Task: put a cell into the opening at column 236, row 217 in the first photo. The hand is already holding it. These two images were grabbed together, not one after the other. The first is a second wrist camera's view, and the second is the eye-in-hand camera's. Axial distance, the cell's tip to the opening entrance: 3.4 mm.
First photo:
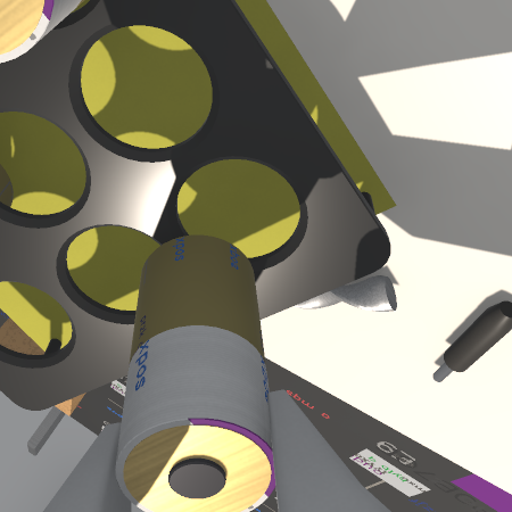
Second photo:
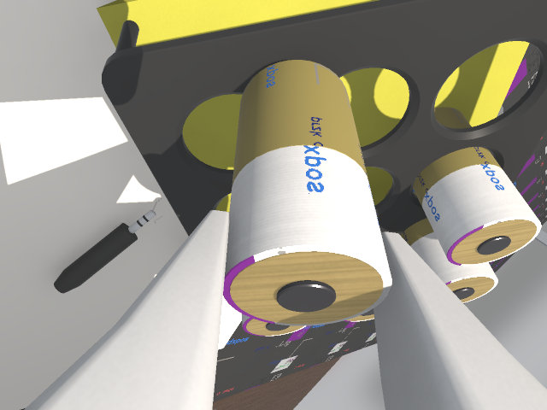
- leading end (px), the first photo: [197, 281]
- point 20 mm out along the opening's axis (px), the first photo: [231, 263]
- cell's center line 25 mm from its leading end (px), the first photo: [197, 344]
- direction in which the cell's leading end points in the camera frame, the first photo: [0.00, -0.47, 0.88]
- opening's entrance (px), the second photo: [235, 142]
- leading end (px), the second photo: [294, 110]
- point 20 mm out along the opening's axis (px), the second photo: [239, 186]
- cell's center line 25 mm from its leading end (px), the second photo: [297, 167]
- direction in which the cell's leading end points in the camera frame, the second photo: [0.00, -0.76, 0.65]
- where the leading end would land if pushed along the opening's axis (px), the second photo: [292, 103]
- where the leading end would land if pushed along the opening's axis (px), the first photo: [199, 273]
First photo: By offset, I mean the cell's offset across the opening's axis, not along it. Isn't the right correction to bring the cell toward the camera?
Yes
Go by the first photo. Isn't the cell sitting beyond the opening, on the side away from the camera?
Yes
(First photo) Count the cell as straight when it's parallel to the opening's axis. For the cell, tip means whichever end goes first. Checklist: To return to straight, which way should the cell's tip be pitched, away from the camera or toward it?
The tip should be pitched 2° toward the camera.
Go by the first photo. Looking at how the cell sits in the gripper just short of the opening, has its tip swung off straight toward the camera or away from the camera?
Its tip has swung 2° away from the camera.
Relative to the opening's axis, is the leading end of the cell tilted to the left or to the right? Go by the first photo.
left
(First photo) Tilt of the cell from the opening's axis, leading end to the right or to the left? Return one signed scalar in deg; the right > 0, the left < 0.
-7
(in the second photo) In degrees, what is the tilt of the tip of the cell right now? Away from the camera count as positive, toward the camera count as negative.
+3°
